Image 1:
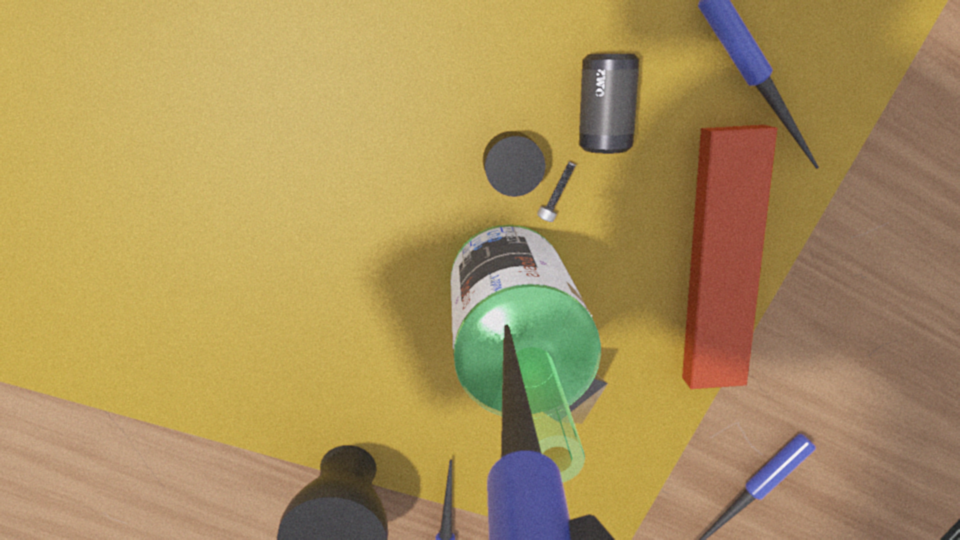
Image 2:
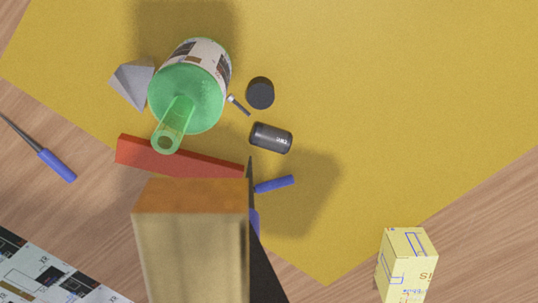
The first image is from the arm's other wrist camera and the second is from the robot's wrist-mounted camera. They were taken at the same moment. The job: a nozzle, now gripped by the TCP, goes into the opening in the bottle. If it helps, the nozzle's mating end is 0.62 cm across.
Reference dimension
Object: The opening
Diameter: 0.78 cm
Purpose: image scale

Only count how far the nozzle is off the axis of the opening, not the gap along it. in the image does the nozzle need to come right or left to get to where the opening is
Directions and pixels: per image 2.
left
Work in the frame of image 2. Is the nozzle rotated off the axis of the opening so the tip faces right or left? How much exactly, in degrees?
Right, 1°
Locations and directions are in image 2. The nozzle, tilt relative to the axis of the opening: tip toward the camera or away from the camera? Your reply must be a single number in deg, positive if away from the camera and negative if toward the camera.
+3
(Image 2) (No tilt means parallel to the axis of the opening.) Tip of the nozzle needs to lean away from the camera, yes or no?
No
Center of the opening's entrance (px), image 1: (556, 459)
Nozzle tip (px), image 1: (506, 326)
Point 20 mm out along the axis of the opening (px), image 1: (572, 519)
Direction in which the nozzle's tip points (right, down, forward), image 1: [-0.01, -0.37, 0.93]
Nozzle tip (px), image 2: (250, 156)
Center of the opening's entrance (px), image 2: (164, 142)
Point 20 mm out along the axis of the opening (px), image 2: (154, 164)
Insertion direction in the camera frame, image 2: [-0.02, -0.52, 0.85]
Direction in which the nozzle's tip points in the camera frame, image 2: [-0.02, -0.48, 0.88]
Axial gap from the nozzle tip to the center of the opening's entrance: 11 mm
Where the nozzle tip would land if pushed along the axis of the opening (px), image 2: (251, 145)
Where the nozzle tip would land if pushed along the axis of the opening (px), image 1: (501, 305)
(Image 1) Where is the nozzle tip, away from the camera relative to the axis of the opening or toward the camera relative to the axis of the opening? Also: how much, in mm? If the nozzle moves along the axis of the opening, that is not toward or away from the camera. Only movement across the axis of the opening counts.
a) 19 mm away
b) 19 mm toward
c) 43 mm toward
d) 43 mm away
c
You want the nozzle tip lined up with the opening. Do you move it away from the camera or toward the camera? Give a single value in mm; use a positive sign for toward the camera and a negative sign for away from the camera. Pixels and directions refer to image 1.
-43
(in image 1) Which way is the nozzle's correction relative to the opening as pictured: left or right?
Right
